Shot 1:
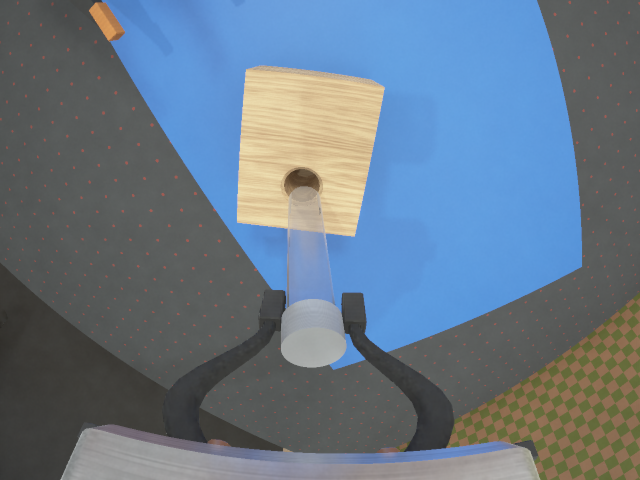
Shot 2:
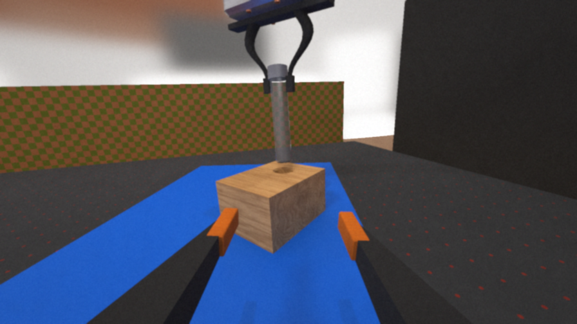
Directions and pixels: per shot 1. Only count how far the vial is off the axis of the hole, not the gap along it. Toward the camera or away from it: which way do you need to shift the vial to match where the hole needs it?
Toward
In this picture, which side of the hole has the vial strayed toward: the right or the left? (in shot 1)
It has strayed toward the right.
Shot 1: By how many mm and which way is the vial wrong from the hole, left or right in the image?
2 mm right
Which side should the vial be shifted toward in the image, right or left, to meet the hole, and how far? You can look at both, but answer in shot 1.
Left, 2 mm
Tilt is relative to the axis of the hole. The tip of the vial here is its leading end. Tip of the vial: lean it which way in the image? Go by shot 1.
Right
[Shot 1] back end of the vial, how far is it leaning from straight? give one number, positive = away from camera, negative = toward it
+3°
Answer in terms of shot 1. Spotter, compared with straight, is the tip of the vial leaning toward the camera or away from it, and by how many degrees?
Toward the camera, 3°
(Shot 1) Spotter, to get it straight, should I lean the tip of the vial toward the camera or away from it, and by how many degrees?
Away from the camera, 3°
